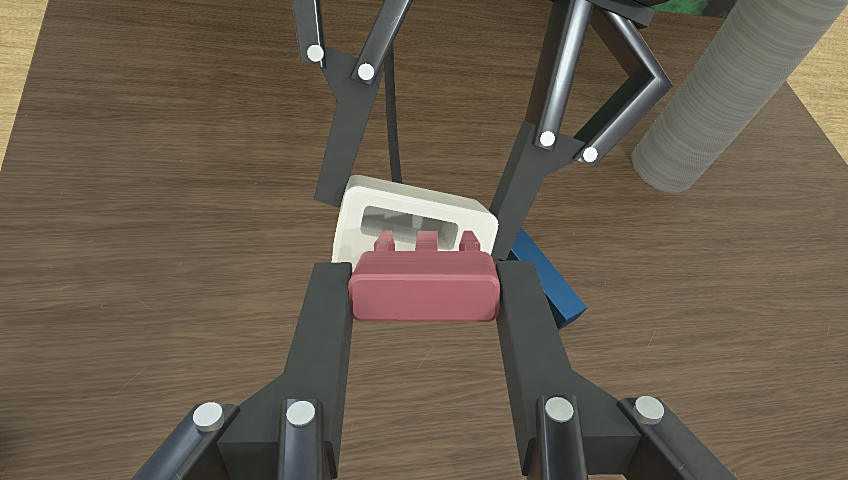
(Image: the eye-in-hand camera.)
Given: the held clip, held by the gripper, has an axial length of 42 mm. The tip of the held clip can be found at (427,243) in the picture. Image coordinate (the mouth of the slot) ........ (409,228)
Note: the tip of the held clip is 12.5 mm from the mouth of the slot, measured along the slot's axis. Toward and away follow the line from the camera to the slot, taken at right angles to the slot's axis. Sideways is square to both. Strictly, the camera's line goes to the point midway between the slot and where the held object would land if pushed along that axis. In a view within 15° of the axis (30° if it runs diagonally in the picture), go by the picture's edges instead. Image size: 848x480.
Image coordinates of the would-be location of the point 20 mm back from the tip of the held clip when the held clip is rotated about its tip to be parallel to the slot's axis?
(438,264)

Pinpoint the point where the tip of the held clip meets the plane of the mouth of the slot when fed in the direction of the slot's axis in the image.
(422,233)

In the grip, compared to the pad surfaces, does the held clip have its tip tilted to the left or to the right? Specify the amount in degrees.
3° right

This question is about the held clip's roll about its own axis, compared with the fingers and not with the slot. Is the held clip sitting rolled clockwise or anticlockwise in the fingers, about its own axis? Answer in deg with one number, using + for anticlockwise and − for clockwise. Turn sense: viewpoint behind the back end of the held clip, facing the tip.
0

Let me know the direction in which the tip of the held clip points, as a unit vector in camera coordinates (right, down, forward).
[0.03, -0.27, 0.96]

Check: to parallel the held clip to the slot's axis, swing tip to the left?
yes

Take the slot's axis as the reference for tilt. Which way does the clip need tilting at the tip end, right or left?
Left

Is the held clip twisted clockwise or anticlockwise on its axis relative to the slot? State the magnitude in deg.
14° anticlockwise

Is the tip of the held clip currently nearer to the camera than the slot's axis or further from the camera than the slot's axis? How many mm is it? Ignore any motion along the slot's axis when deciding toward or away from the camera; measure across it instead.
2.9 mm further

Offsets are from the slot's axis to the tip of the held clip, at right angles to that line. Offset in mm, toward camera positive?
-2.9 mm

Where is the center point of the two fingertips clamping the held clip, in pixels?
(424,281)
